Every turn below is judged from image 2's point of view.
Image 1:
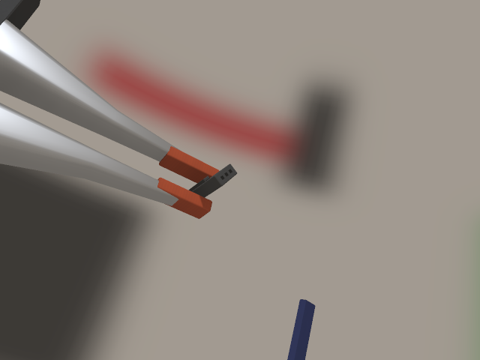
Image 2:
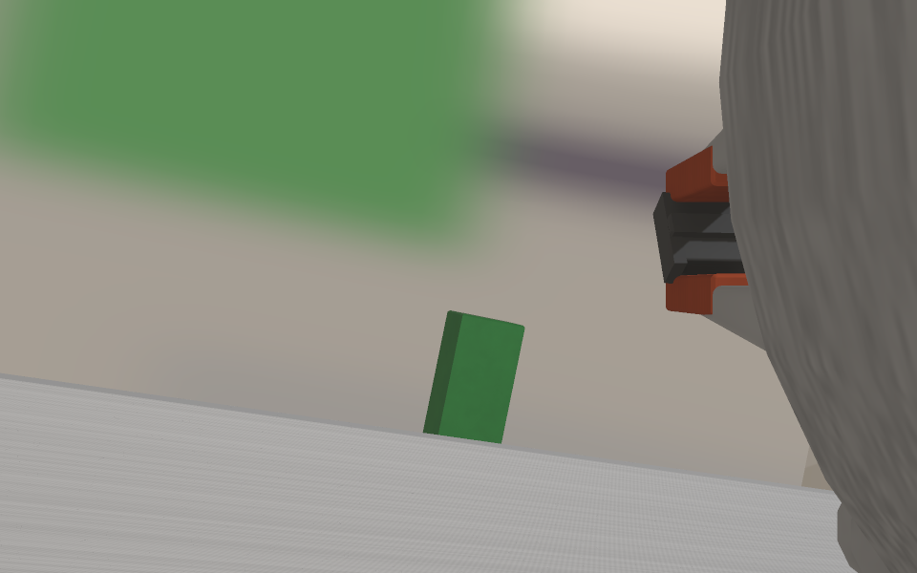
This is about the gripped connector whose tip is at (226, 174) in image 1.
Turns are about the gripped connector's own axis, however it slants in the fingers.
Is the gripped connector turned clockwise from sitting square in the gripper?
No

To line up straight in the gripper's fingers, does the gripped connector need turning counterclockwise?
No
